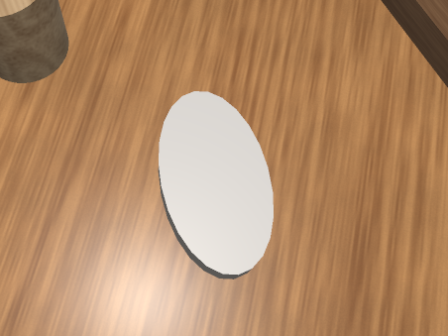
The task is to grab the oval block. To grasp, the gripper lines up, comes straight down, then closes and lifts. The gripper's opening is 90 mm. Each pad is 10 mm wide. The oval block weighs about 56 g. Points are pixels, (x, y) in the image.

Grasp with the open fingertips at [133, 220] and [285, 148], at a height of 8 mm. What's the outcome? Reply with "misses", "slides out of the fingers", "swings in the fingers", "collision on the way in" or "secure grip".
secure grip
